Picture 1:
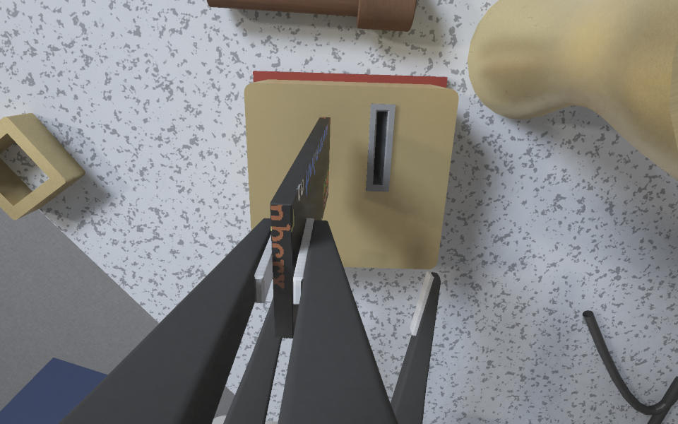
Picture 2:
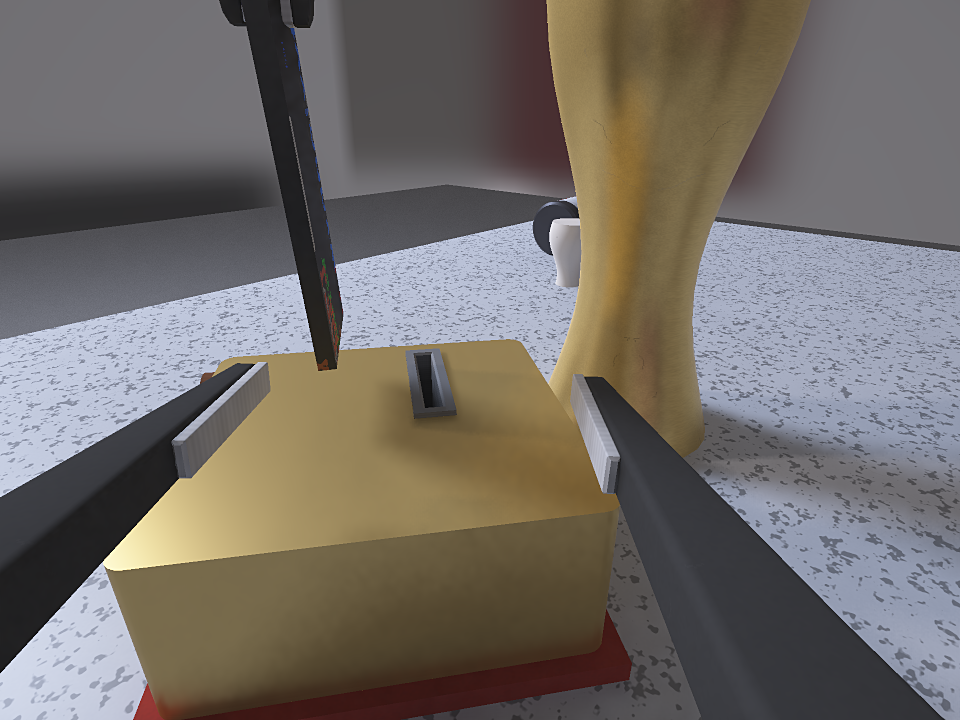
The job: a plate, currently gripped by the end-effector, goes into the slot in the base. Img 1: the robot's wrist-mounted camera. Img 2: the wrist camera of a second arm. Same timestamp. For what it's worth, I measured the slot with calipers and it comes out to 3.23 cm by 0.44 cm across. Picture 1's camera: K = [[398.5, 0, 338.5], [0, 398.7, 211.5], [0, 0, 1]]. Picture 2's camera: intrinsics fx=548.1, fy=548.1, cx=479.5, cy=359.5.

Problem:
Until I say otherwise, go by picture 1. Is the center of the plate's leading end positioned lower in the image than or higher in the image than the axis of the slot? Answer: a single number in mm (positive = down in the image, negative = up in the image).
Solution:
0.4
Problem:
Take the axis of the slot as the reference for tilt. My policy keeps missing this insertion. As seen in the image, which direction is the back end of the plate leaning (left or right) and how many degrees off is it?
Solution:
Left, 3.3 degrees
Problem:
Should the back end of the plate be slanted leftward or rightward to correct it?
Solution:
It should be slanted rightward.
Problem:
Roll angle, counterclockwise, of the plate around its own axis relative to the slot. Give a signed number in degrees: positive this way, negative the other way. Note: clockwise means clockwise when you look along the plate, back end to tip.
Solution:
-0.5
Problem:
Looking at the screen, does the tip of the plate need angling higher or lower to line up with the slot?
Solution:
Lower
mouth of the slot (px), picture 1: (380, 149)
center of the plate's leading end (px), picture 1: (324, 156)
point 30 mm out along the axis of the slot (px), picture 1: (387, 166)
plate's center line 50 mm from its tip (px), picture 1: (307, 204)
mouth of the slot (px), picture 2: (428, 377)
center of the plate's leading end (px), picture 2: (332, 340)
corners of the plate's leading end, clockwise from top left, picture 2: (328, 315), (343, 314), (336, 369), (318, 371)
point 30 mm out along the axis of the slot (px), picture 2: (423, 268)
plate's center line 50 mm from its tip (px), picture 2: (291, 124)
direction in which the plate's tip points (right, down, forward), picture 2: [0.04, 0.88, 0.48]
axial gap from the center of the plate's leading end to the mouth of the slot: 12.9 mm
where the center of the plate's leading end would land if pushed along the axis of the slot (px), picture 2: (337, 385)
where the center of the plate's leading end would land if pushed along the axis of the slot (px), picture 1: (325, 150)
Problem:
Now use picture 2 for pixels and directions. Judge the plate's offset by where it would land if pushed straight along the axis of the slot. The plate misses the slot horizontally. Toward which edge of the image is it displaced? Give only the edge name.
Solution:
left
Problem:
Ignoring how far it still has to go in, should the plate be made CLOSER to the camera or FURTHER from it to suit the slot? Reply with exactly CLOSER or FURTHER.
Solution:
FURTHER
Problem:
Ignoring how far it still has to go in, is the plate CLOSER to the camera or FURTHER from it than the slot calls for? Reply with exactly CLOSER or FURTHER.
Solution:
CLOSER
